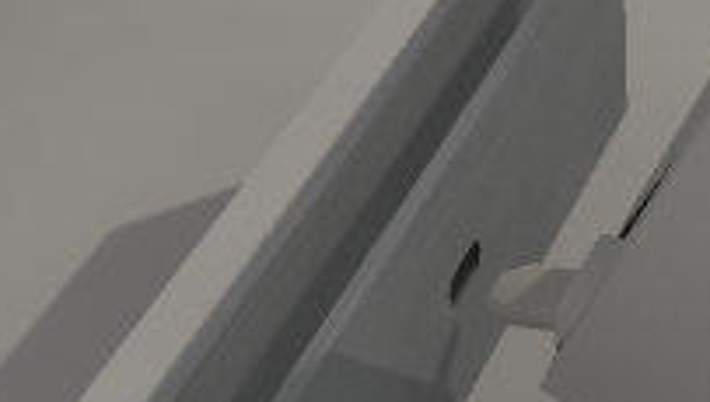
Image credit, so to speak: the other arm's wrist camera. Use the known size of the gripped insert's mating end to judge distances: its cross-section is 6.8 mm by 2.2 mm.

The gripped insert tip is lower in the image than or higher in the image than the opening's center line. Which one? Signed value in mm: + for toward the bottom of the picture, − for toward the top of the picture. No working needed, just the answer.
1
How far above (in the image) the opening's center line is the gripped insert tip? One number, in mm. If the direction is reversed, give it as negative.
-1
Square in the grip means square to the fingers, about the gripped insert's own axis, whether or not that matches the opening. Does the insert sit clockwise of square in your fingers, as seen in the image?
No
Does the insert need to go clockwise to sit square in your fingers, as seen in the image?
Yes
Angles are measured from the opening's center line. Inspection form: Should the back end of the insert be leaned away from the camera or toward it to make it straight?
The back end should be leaned 10° away from the camera.
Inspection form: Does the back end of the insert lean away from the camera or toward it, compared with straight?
The back end leans 10° toward the camera.
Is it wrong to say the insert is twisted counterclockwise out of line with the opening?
No
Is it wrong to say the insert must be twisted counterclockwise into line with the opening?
Yes
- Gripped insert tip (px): (496, 290)
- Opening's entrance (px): (465, 273)
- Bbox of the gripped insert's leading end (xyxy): [485, 271, 507, 310]
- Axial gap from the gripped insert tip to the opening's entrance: 3 mm
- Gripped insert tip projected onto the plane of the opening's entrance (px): (466, 286)
